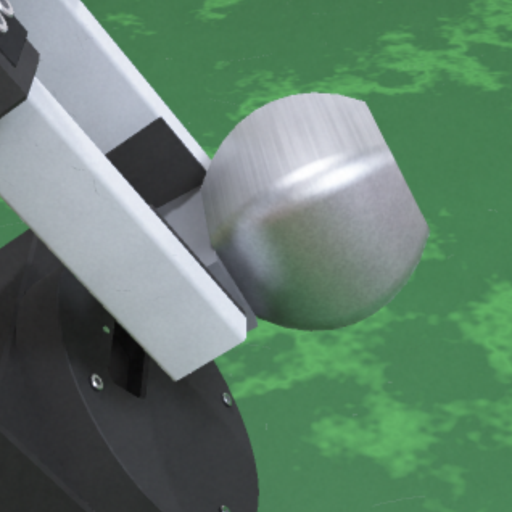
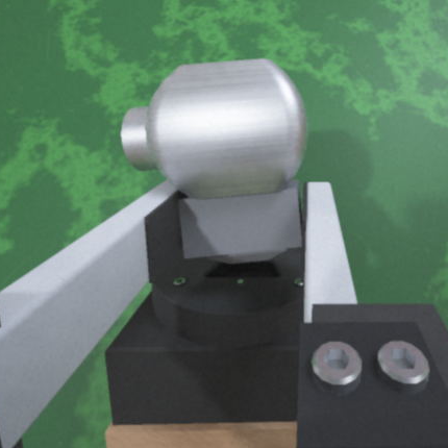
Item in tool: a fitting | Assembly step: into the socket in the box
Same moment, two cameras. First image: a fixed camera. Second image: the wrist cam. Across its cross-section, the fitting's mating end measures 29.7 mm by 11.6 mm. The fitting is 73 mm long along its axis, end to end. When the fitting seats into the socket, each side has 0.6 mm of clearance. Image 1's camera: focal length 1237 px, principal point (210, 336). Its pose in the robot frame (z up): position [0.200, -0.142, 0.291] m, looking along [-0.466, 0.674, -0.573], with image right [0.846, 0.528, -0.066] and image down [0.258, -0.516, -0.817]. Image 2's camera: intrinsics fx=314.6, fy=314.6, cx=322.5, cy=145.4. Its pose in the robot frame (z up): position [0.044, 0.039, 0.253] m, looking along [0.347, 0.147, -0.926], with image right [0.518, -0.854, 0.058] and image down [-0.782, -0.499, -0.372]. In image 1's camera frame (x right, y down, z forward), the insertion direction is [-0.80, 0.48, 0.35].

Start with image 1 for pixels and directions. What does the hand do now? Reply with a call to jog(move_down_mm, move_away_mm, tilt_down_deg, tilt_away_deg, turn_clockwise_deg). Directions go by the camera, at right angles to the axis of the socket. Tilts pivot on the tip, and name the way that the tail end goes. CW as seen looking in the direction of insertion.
jog(11.3, 11.5, -4, -9, 0)
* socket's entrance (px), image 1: (130, 356)
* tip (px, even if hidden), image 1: (132, 302)
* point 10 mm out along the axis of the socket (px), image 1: (160, 337)
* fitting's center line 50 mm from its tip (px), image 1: (312, 209)
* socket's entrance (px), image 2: (245, 267)
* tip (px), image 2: (250, 258)
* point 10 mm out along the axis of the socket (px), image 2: (245, 246)
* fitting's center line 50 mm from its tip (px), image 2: (237, 129)
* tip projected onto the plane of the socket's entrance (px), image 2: (251, 289)
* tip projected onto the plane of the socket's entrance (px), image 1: (91, 328)
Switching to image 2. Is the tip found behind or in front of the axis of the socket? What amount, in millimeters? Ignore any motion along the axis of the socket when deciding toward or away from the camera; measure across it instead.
in front, 16.0 mm
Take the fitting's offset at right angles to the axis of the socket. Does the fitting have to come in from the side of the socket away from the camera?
No
